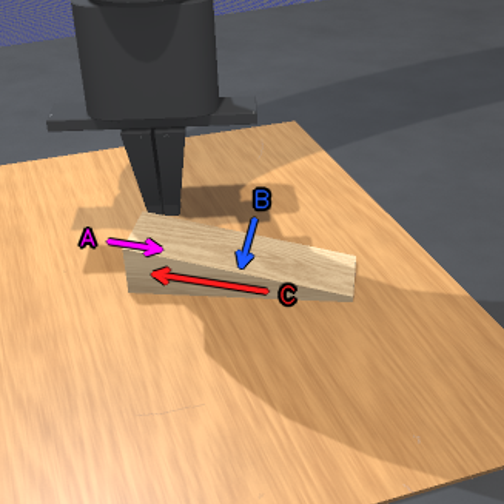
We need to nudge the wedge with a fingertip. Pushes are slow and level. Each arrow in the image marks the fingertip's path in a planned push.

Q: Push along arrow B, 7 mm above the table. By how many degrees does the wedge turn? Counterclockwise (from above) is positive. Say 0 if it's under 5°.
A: -24
